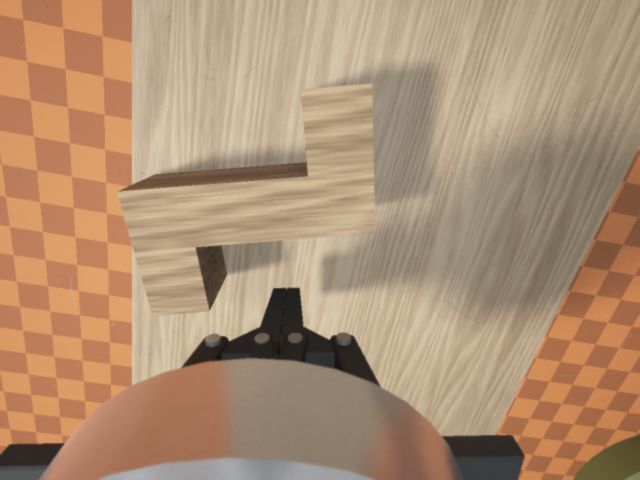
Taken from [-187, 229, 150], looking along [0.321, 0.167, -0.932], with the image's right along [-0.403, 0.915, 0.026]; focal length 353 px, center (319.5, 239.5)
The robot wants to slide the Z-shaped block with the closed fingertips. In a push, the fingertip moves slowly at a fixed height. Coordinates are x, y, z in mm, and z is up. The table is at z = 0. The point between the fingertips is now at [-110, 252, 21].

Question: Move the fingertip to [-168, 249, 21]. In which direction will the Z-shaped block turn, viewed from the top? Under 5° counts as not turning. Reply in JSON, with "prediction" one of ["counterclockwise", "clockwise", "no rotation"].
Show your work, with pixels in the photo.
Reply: The push goes from [287, 307] to [338, 177].
In the photo, it goes mostly up.
The center of mass is at [256, 201]. Projected to the push's height, it's at [254, 205].
The push's line passes right of the center of mass.
Pushing up, right of the center of mass, turns it counterclockwise.
Answer: {"prediction": "counterclockwise"}
